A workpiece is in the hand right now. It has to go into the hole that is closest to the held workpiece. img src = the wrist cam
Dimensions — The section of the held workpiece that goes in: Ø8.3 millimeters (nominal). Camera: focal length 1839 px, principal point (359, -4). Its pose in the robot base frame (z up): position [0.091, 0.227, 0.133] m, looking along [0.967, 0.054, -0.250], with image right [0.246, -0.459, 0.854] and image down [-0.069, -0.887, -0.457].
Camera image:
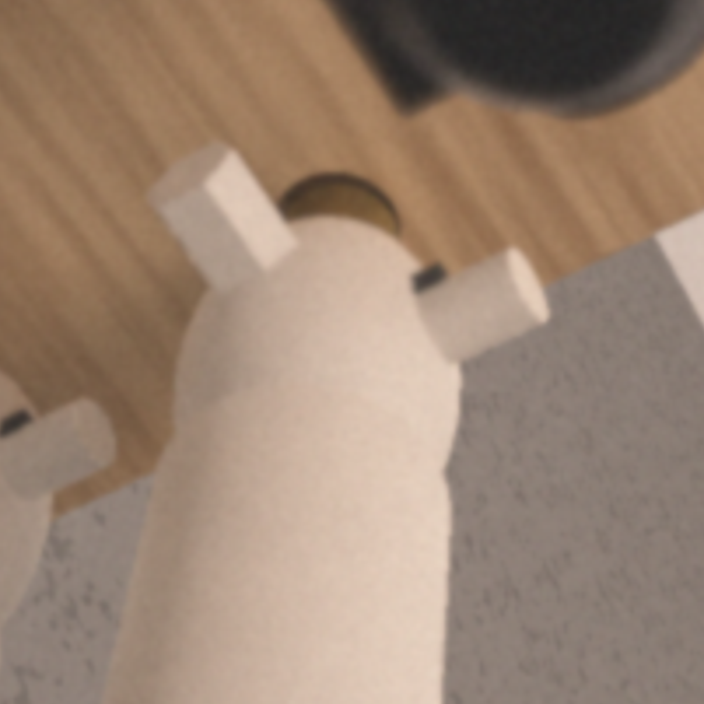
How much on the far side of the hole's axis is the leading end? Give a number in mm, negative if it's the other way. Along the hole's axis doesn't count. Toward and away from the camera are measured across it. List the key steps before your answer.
Leading end at (339, 233), hole at (335, 228)
Gap along the axis ≈ 0.2 mm
Pushed straight in, it lands at (339, 231)
Its miss has a component of 3.0 px away from the camera
Scale that way ≈ 11.99 px/mm
Offset = 3.0 / 11.99 = 0.3 mm
=> +0.3
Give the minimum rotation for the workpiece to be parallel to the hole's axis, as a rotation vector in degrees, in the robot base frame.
[0, 0, 1]
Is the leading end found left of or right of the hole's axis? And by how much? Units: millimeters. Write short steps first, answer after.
Leading end at (339, 233), hole at (335, 228)
Gap along the axis ≈ 0.2 mm
Pushed straight in, it lands at (339, 231)
Its miss has a component of 4.4 px right
Scale that way ≈ 13.87 px/mm
Offset = 4.4 / 13.87 = 0.3 mm
=> Right, 0.3 mm
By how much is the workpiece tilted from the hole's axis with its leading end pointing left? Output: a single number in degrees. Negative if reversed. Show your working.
Leading end at (339, 233)
30 mm back along its center line: (301, 500)
If it were straight, that would be at (305, 504)
The difference has a component of 4.4 px left
At about 17.53 px/mm, that's 4.4 / 17.53 = 0.3 mm
Its back end leans asin(0.3 / 30) = 1° that way, so its leading end points right
=> -1
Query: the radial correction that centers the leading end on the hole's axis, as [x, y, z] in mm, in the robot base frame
[-0.1, 0.4, -0.1]
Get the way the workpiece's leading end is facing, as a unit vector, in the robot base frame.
[0.93, 0.37, 0.00]
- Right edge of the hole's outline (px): (400, 236)
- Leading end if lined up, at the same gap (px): (335, 229)
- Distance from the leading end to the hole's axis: 0.4 mm
